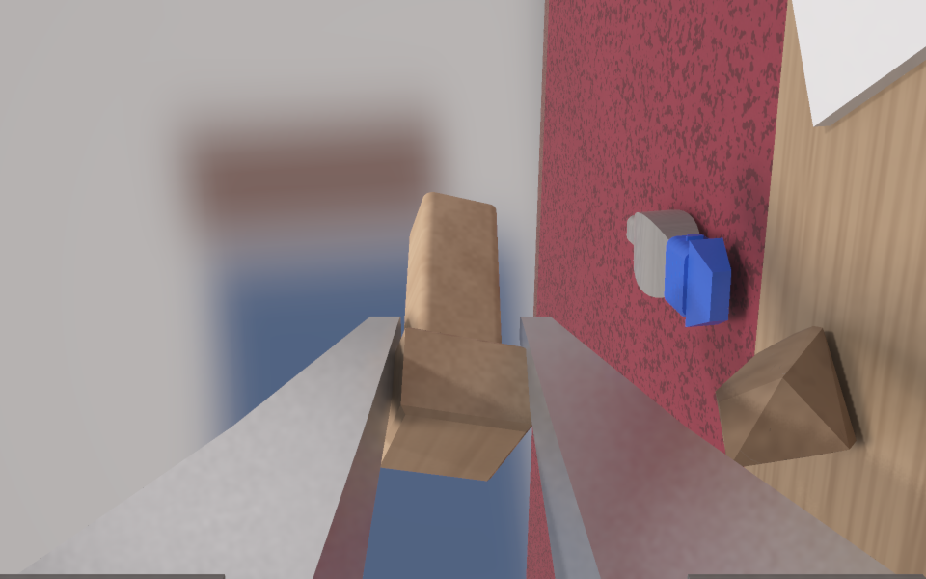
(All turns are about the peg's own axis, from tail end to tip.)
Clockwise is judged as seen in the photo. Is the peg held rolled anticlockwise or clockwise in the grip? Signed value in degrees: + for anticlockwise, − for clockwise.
-16.8
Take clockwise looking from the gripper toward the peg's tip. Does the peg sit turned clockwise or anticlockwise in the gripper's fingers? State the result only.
Clockwise
